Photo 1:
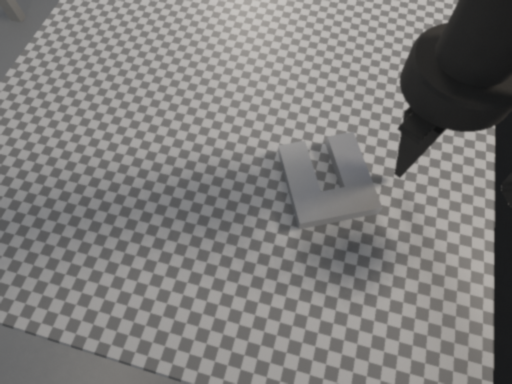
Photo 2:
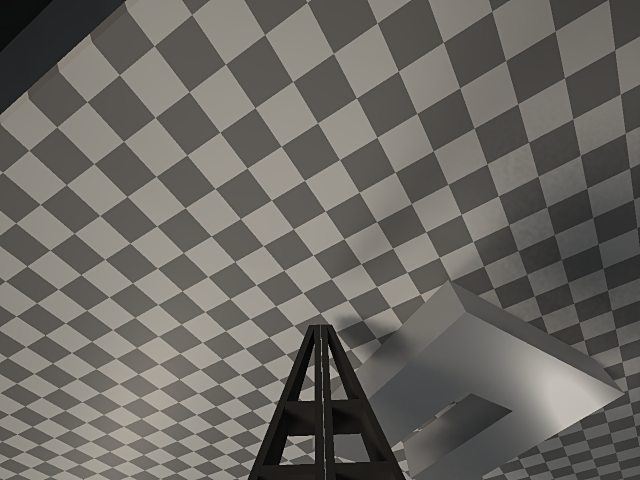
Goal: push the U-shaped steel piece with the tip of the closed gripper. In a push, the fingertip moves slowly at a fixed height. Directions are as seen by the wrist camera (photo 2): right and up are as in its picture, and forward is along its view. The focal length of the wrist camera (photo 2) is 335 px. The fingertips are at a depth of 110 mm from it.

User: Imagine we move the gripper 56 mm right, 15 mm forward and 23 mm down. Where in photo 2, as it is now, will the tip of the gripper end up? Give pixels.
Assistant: [470, 381]

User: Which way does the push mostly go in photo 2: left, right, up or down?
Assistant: right

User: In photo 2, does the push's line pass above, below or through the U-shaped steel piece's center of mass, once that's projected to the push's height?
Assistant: Above it

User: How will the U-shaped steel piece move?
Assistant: It slides, and turns clockwise by about 15° (seen from above).
